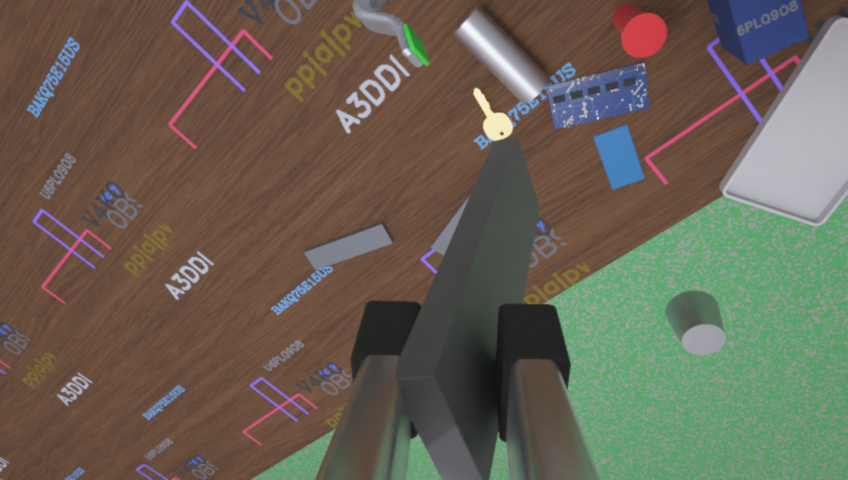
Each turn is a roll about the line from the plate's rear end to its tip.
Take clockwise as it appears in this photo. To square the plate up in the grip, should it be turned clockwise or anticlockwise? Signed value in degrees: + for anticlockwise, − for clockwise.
-20
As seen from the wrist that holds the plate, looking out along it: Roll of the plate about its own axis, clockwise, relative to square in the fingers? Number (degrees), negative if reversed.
-20
